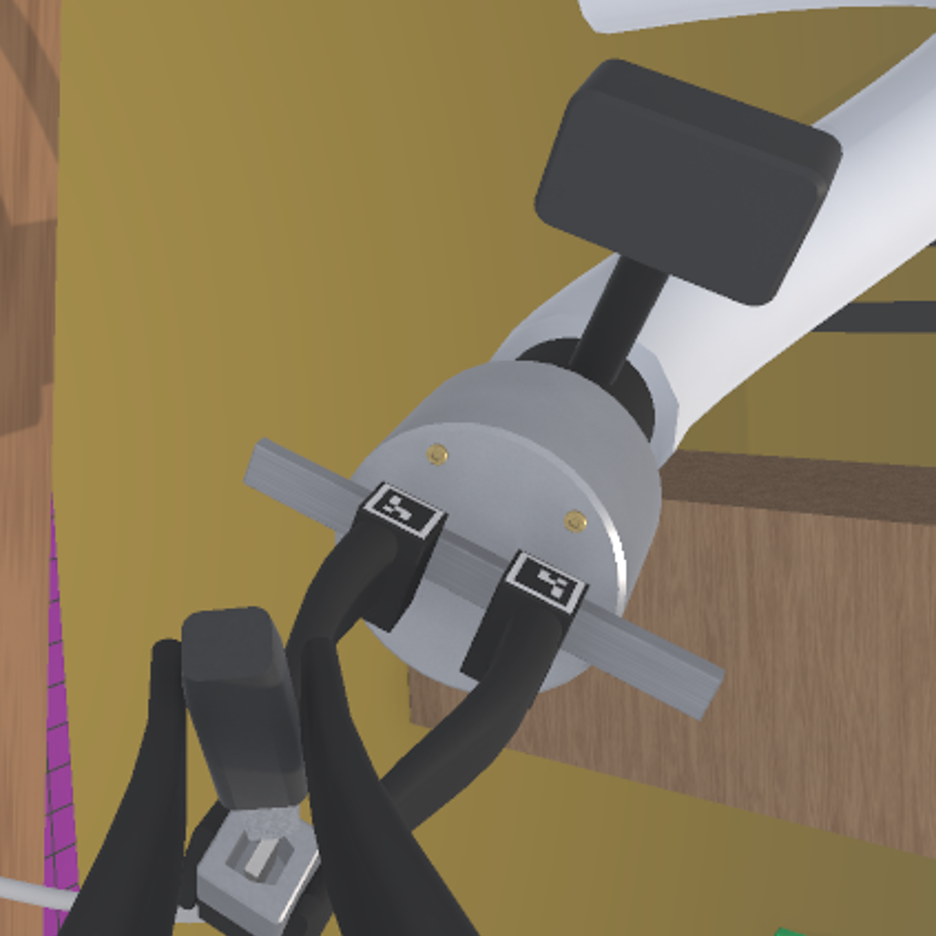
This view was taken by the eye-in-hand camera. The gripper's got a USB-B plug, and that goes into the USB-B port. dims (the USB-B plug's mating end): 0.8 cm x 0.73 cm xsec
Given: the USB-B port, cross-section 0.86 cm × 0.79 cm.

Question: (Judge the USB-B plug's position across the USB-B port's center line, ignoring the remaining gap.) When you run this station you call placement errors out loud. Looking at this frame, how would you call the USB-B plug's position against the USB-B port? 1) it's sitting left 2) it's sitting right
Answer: 2
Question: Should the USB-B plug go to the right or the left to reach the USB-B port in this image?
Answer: The left
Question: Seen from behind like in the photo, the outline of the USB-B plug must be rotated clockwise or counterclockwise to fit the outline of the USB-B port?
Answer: clockwise
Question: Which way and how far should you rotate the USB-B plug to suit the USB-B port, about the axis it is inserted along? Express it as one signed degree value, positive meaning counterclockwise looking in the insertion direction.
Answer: -32°
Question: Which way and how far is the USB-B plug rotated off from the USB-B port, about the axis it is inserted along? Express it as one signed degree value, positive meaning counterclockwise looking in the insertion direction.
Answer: +32°
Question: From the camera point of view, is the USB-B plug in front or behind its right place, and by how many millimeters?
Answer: Behind, 1.9 mm
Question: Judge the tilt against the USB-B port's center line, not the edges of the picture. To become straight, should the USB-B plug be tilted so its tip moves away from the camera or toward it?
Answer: It should be tilted so its tip moves away from the camera.
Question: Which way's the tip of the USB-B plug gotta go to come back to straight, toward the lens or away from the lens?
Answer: Away
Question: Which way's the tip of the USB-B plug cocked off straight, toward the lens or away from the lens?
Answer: Toward
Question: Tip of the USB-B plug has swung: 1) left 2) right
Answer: 2
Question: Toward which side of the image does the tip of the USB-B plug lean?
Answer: Right
